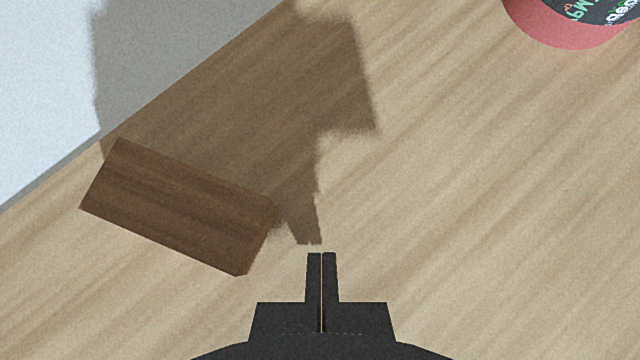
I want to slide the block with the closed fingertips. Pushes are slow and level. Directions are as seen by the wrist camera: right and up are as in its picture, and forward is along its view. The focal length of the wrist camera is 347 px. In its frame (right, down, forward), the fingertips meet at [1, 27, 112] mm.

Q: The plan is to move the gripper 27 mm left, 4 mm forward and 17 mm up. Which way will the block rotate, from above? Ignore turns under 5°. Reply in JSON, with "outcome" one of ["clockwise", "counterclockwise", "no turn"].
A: {"outcome": "counterclockwise"}
